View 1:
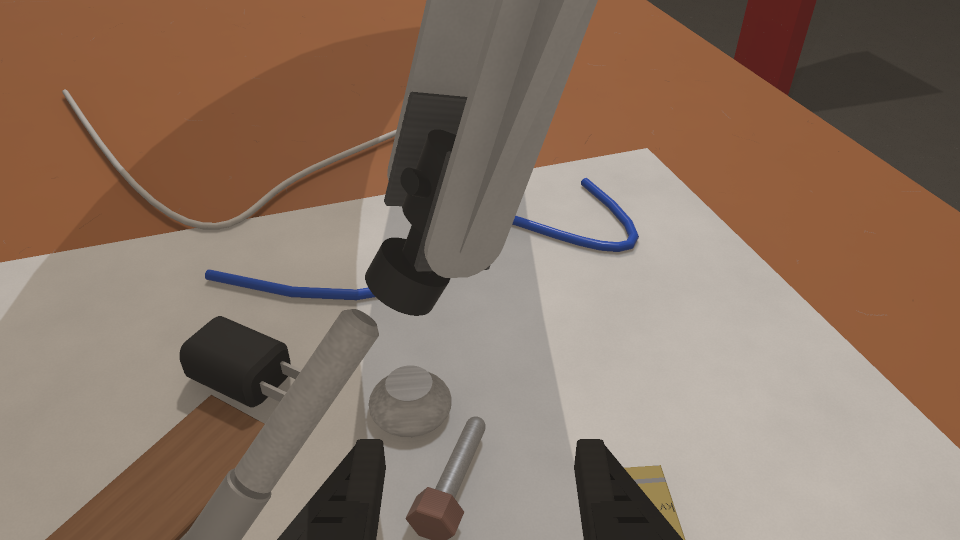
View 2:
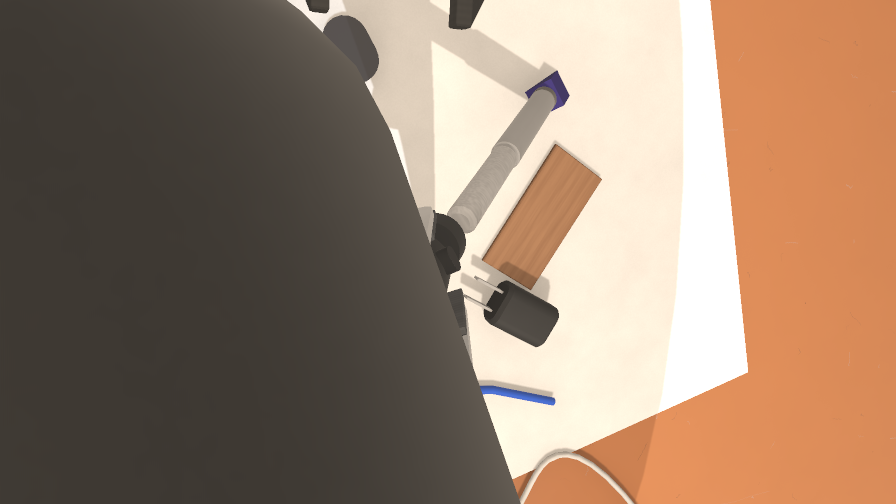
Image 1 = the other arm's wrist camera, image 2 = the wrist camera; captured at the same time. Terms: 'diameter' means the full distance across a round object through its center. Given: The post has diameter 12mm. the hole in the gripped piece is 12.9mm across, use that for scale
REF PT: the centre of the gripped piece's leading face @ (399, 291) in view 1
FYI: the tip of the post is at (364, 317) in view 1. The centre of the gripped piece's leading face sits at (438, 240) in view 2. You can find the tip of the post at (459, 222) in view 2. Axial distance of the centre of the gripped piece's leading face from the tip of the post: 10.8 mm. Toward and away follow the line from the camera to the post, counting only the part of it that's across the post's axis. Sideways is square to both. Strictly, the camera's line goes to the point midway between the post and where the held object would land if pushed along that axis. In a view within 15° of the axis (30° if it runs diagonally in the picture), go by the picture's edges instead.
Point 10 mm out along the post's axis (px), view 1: (385, 287)
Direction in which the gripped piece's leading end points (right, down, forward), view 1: [-0.49, 0.76, 0.42]
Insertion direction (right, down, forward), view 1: [-0.57, 0.81, 0.14]
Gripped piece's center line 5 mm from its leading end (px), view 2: (434, 245)
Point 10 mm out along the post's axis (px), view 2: (449, 237)
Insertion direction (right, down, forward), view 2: [0.37, -0.57, 0.74]
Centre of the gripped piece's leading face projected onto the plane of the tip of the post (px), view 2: (449, 224)
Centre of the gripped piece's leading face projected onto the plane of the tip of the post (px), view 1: (377, 322)
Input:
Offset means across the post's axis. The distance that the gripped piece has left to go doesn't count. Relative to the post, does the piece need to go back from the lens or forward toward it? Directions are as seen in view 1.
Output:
Forward toward the lens, 2.7 mm.
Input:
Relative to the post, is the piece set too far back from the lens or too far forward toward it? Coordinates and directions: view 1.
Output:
Too far back from the lens, 2.7 mm.
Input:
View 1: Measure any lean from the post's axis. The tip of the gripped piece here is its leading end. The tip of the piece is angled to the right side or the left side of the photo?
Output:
It is angled to the right side.
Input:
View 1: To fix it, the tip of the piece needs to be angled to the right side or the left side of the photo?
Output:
It needs to be angled to the left side.
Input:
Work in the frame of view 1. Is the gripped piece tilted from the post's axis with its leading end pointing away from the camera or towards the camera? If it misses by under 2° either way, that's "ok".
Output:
Away
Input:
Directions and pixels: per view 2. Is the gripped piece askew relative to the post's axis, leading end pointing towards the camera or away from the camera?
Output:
Away
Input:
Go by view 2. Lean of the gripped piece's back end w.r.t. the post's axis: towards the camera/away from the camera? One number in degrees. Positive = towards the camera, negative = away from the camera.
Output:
17
